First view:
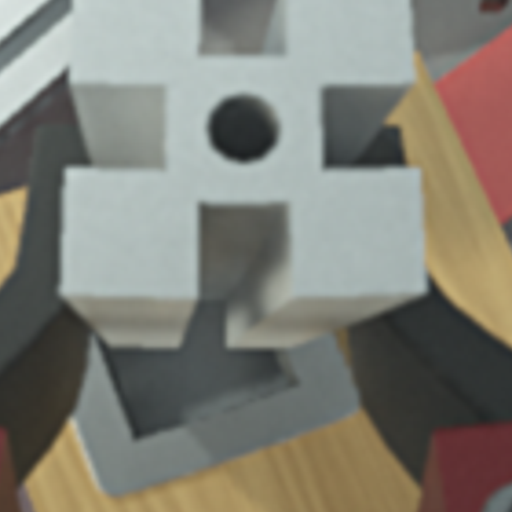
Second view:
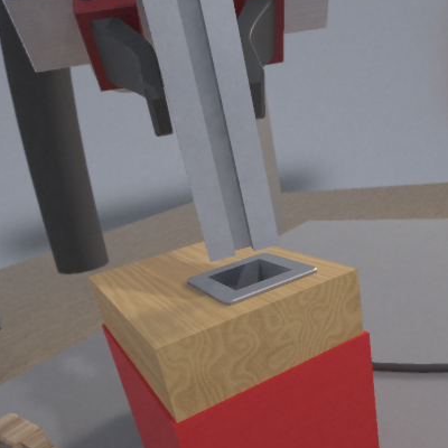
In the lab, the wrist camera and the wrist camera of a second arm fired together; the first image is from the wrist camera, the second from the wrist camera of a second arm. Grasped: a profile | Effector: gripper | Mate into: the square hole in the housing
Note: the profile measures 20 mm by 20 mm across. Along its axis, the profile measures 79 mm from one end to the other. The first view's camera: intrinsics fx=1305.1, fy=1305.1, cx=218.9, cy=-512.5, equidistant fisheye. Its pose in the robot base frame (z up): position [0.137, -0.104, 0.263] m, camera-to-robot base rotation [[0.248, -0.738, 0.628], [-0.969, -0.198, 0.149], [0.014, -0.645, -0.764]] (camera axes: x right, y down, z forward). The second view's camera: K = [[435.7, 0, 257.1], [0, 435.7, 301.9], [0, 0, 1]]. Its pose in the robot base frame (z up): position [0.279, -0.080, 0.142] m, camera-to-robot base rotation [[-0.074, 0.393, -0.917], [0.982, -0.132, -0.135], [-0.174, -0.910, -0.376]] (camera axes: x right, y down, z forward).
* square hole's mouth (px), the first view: x=186, y=337
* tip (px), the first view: x=202, y=263
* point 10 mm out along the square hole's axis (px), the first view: x=186, y=333
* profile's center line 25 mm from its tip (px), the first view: x=210, y=237
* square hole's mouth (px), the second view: x=248, y=273
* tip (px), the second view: x=240, y=245
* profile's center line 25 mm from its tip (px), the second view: x=220, y=159
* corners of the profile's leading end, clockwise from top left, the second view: x=205, y=246, x=266, y=231, x=279, y=244, x=210, y=262
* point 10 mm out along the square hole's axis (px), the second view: x=243, y=243
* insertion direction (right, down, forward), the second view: [0.17, 0.91, 0.38]
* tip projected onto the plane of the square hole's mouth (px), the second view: x=247, y=282
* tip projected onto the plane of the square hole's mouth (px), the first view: x=202, y=272
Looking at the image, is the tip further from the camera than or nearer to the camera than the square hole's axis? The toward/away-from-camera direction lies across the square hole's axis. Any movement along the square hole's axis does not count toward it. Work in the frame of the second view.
nearer
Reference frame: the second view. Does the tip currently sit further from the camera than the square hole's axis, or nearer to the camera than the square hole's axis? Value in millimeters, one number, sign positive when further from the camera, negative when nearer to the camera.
-8
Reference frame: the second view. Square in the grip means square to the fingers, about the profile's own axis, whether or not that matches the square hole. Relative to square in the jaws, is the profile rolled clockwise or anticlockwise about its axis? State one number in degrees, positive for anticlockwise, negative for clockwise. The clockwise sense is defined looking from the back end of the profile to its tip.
0
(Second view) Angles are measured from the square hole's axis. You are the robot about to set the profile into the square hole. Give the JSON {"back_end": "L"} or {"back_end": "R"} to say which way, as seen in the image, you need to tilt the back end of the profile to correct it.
{"back_end": "R"}
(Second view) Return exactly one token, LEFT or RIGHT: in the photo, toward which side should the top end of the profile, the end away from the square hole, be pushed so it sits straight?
RIGHT
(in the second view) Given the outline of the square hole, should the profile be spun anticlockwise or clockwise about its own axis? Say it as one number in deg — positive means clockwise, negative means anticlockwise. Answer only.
-20
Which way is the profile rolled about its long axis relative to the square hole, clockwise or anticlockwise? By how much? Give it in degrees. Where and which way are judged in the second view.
20° clockwise
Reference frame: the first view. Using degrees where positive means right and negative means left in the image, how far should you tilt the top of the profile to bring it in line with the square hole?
-2°
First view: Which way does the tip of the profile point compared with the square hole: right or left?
Left
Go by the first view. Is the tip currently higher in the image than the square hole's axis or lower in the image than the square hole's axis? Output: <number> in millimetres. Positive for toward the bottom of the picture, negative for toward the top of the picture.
-8
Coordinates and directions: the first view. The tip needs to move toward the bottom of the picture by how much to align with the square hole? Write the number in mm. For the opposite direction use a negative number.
+8
